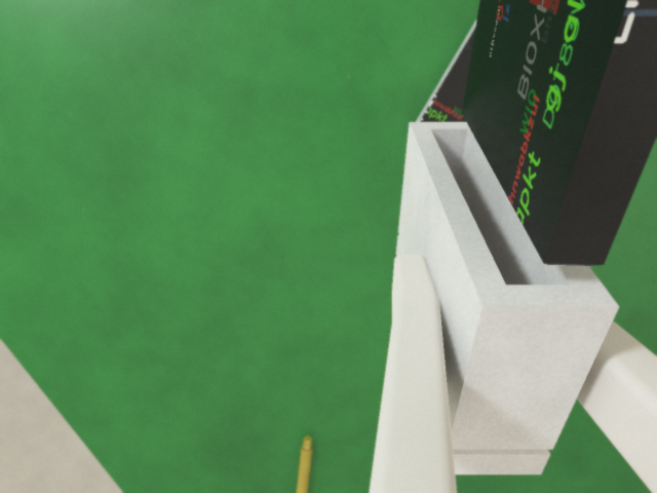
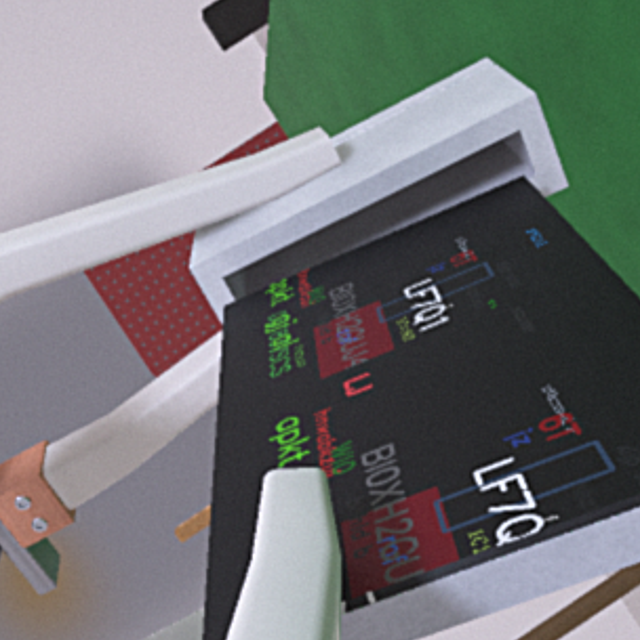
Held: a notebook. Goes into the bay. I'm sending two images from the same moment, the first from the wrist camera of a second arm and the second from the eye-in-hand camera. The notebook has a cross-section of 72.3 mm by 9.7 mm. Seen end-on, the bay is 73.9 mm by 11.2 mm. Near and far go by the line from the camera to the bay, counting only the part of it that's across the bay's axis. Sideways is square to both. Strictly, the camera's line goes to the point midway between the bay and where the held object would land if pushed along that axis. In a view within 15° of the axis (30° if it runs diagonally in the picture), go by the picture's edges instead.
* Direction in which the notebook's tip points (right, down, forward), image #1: [0.00, 0.82, 0.57]
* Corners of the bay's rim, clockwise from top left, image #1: (430, 129), (467, 129), (570, 285), (506, 285)
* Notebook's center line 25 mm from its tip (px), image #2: (389, 299)
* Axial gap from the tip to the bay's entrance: 4.8 mm
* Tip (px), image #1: (511, 172)

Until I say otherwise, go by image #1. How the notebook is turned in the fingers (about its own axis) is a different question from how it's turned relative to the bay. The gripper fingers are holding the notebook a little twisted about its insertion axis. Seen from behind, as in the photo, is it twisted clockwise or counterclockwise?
Counterclockwise

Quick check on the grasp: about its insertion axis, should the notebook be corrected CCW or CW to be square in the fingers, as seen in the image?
CW
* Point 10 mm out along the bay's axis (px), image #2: (380, 241)

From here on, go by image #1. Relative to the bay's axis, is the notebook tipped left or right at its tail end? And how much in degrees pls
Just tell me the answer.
0 degrees

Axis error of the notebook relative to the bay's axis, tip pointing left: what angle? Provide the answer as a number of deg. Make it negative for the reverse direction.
0
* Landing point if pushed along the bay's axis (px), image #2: (374, 252)

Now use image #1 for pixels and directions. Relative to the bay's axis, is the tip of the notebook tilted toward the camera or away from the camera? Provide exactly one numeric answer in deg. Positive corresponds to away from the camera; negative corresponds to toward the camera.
0
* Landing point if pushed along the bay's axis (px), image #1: (507, 191)
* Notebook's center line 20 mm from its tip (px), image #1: (533, 82)
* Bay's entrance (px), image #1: (481, 185)
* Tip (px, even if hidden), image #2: (376, 259)
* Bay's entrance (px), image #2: (375, 227)

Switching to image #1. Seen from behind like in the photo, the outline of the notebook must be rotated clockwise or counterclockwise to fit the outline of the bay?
counterclockwise

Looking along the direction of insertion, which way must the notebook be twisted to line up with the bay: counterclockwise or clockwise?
counterclockwise

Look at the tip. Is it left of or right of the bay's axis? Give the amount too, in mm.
5.8 mm right

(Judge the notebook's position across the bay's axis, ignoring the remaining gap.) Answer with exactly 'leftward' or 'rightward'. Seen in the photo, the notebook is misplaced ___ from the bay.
rightward
